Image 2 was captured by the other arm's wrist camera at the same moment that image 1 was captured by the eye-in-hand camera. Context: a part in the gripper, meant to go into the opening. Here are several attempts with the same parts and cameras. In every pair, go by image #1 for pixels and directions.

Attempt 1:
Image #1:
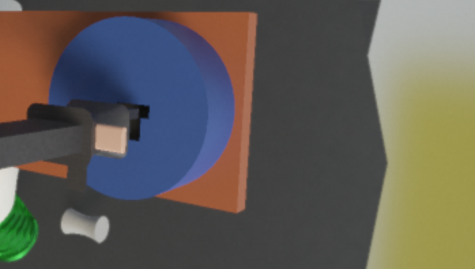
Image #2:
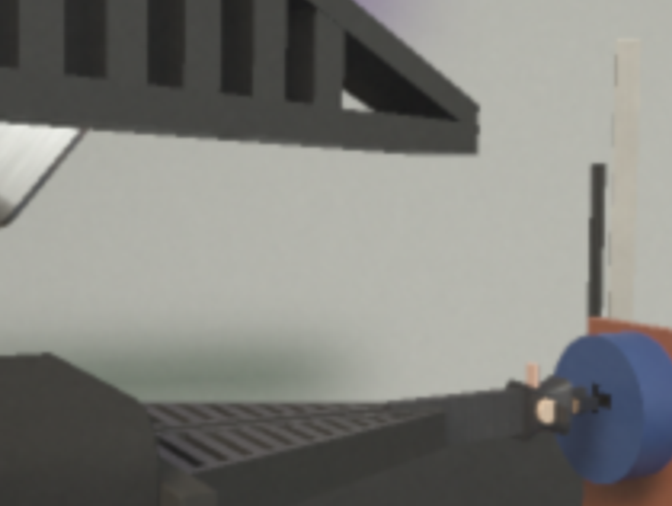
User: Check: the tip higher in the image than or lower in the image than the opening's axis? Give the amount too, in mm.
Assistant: 0.0 mm
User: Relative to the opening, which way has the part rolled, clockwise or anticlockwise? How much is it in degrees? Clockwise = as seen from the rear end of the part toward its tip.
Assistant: 0 degrees
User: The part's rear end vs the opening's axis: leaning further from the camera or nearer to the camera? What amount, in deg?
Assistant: 0 degrees
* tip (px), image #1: (124, 123)
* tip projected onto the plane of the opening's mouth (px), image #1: (132, 122)

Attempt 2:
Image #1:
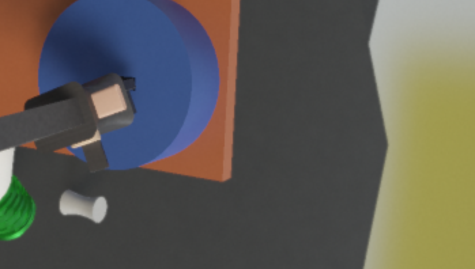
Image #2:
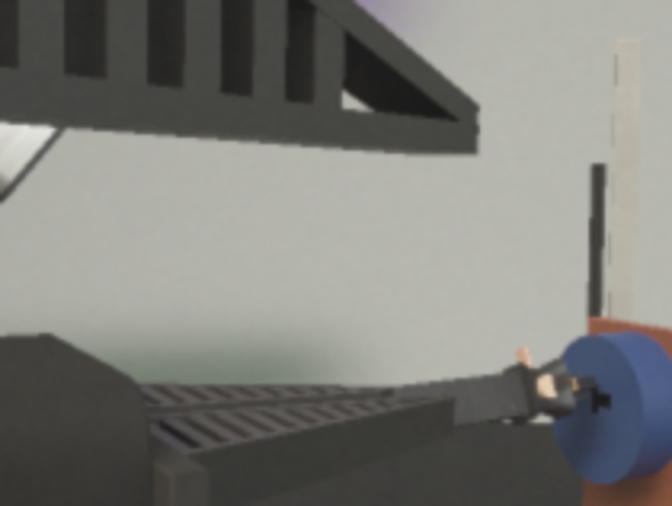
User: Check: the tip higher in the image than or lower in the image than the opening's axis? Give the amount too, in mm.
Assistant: lower, 1.3 mm
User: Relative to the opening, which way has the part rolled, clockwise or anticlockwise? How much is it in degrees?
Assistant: anticlockwise, 22 degrees
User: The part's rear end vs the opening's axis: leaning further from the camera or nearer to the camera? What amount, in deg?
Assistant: further, 1 degree
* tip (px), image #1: (126, 98)
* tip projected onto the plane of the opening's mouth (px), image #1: (137, 97)

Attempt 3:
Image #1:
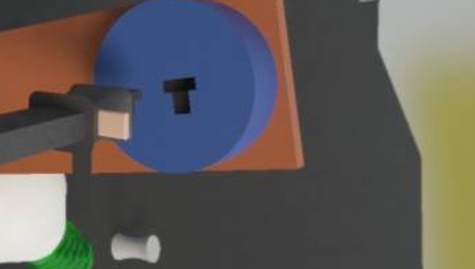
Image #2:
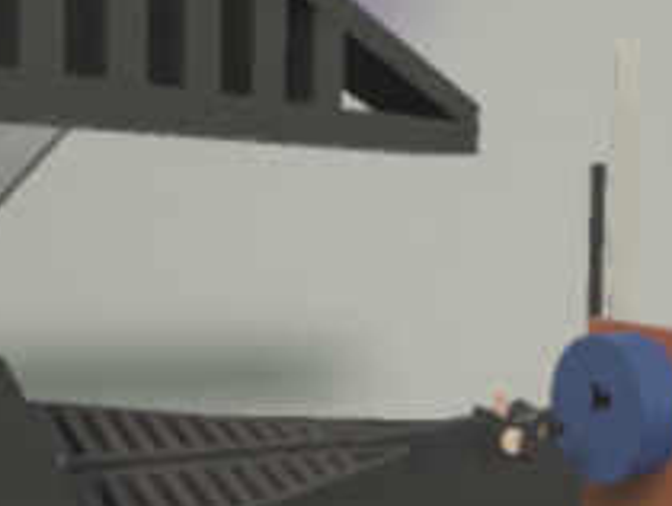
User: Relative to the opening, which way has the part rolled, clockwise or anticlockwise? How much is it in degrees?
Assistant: clockwise, 10 degrees
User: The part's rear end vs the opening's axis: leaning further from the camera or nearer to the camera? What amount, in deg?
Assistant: further, 1 degree
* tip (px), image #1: (128, 104)
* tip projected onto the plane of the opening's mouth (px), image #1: (161, 99)

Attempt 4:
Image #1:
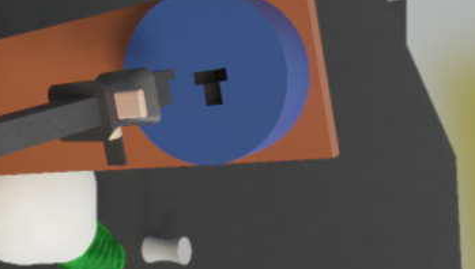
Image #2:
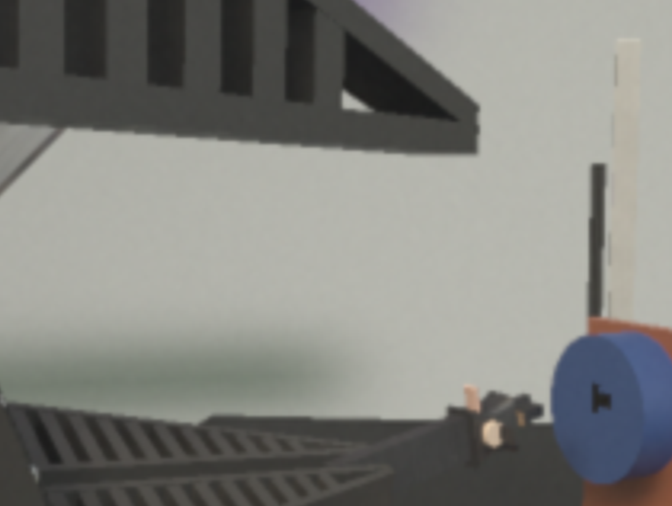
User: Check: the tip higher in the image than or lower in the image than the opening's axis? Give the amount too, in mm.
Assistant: higher, 1.6 mm
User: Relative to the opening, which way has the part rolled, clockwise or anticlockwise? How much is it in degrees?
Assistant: clockwise, 2 degrees
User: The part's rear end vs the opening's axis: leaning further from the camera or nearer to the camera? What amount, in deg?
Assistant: further, 11 degrees
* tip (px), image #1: (163, 87)
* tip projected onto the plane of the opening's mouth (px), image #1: (209, 80)

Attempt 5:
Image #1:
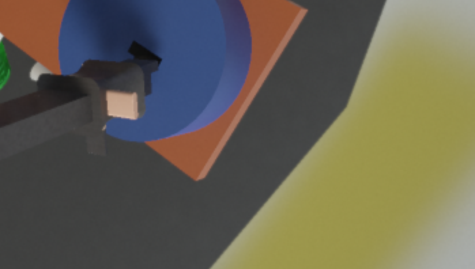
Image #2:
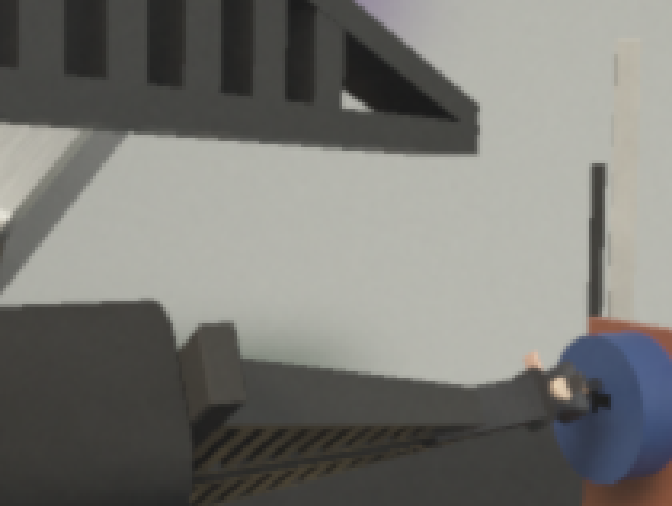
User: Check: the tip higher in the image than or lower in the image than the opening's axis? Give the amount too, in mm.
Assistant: lower, 2.3 mm
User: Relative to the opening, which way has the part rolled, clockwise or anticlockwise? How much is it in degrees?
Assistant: anticlockwise, 28 degrees
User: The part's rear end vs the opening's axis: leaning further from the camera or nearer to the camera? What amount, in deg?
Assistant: further, 8 degrees
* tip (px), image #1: (145, 76)
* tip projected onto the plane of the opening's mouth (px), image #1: (152, 75)

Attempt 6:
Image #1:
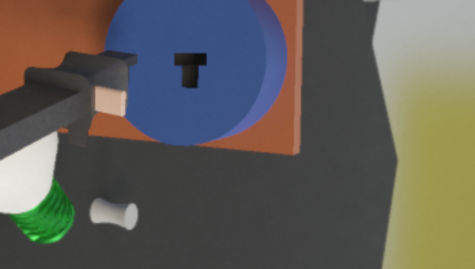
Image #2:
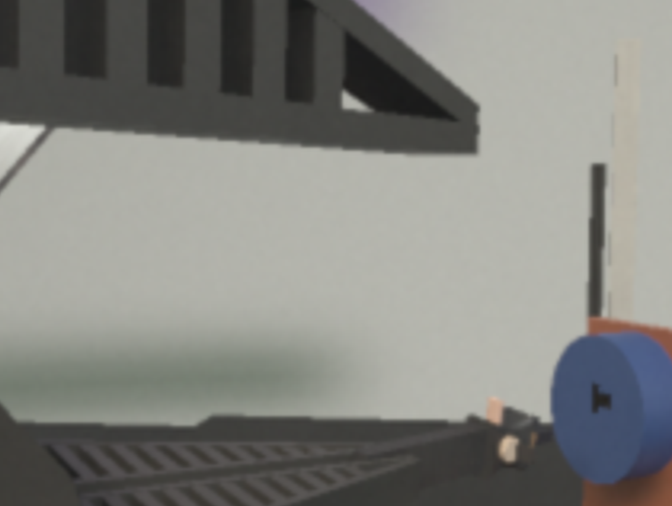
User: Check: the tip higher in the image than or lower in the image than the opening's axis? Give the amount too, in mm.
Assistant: higher, 1.1 mm
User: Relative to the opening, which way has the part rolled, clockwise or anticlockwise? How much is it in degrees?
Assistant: clockwise, 8 degrees
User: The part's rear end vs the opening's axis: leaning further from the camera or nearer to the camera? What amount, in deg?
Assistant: further, 1 degree
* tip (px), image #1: (122, 67)
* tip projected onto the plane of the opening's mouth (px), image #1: (163, 66)
